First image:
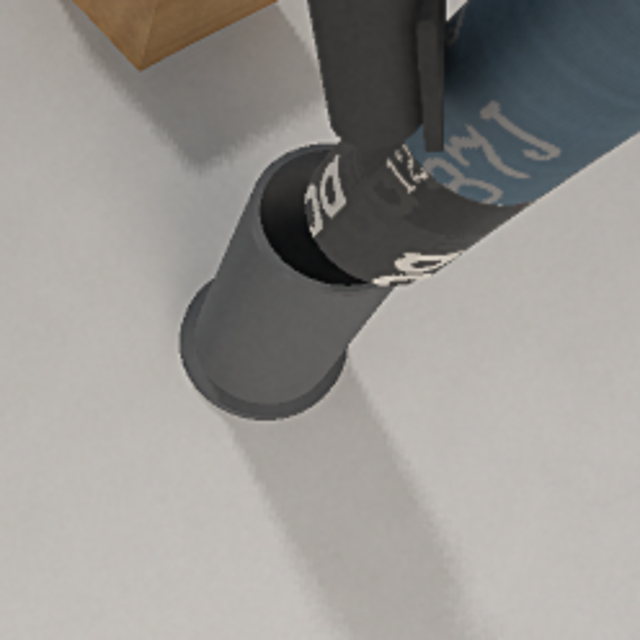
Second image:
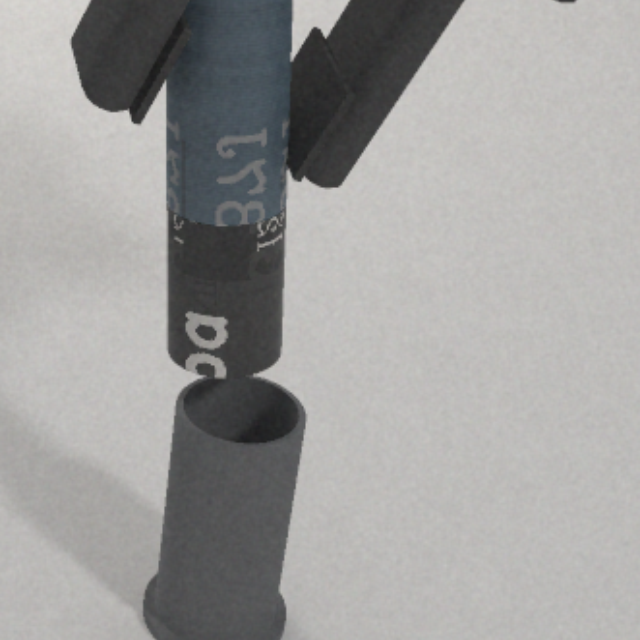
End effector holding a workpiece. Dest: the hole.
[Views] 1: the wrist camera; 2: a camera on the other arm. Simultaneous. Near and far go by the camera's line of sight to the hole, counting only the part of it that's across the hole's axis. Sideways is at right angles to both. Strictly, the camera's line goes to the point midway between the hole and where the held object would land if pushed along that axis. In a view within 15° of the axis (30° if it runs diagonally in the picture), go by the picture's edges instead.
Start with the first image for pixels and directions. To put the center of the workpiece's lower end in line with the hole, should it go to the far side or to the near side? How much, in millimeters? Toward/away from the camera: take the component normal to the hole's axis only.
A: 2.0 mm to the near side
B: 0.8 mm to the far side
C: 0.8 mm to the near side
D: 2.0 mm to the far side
D
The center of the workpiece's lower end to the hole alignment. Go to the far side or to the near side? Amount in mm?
far side, 2.0 mm
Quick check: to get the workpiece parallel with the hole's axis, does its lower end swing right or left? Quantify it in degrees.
right, 6 degrees
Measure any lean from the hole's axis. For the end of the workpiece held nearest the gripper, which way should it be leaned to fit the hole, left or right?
left
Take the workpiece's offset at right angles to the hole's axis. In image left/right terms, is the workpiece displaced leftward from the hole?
No
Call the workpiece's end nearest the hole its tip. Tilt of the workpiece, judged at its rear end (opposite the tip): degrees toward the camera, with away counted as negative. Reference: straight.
2°
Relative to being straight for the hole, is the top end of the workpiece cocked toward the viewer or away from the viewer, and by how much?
Toward the viewer, 2°
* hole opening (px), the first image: (339, 216)
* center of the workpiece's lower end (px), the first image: (383, 212)
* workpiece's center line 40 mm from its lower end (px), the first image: (560, 58)
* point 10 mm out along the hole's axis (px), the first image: (363, 178)
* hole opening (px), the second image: (241, 408)
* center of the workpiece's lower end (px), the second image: (224, 351)
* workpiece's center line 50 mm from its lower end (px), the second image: (228, 52)
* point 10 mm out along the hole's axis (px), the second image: (248, 357)
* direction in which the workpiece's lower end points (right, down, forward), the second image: [0.02, 0.90, 0.44]
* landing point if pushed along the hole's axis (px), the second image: (218, 396)
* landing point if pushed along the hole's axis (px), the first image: (361, 244)
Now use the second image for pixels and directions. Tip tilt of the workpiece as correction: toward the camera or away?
As correction, the tip should be tilted 3° away from the camera.
